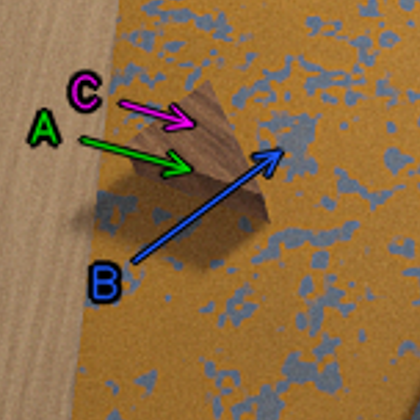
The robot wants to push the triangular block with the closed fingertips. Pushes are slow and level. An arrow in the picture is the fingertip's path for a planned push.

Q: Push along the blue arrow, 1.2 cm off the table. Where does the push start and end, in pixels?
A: From (134, 261) to (278, 152)

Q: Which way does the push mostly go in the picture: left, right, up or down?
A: right

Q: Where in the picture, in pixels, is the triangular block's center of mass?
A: (202, 153)

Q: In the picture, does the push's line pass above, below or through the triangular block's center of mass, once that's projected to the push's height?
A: Below it

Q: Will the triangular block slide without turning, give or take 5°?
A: No
